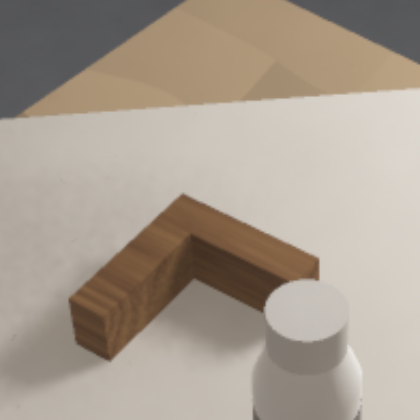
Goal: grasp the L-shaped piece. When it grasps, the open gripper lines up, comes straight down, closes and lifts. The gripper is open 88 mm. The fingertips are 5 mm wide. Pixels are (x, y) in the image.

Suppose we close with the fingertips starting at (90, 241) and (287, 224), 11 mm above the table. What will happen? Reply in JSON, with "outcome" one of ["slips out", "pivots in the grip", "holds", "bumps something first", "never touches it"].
{"outcome": "slips out"}
